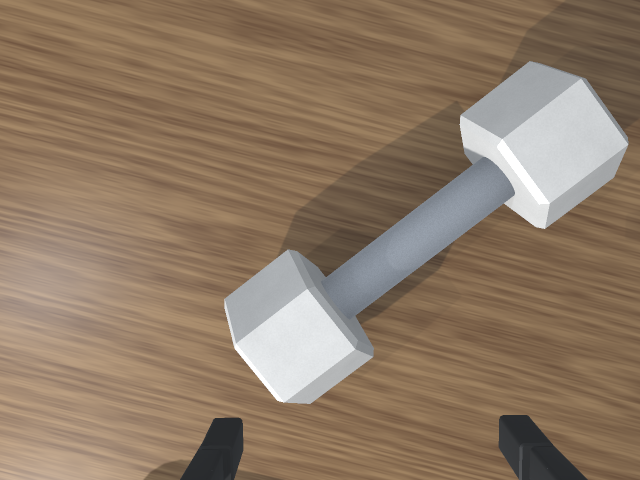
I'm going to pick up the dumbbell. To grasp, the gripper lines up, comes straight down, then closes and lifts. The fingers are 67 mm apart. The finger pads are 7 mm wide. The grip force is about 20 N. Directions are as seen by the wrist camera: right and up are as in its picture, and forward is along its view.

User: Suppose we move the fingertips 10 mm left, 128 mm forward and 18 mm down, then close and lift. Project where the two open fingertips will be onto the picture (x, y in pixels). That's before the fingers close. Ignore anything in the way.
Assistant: (259, 378) and (392, 376)

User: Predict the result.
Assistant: It slips out of the fingers as they lift.

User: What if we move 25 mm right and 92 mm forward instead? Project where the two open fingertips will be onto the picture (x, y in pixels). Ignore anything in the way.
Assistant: (330, 357) and (484, 355)

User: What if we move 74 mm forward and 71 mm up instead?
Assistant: (269, 192) and (436, 189)

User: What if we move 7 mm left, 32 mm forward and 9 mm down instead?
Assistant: (236, 425) and (443, 423)
